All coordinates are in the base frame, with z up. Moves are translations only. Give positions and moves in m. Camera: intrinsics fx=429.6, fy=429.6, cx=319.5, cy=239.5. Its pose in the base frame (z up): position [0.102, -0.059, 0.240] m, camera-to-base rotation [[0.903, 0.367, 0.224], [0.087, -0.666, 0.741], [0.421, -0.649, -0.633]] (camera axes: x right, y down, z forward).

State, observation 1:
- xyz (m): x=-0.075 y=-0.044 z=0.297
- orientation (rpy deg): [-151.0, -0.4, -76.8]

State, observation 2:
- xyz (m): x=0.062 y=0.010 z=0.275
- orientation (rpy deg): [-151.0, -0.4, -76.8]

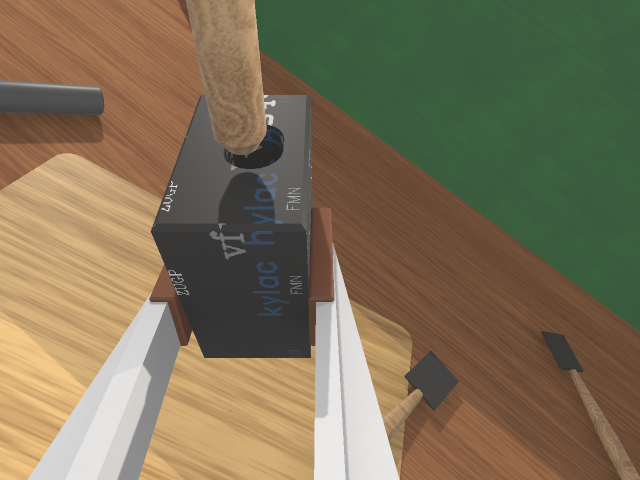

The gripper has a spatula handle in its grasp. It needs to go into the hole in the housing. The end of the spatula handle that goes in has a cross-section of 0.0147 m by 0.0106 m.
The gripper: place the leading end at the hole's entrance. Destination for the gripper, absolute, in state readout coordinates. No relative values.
x=0.065 y=0.016 z=0.272
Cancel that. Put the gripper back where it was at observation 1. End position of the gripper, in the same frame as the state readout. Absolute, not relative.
x=-0.075 y=-0.044 z=0.297
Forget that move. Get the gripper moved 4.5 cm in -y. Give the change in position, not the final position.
x=0.000 y=-0.045 z=0.000
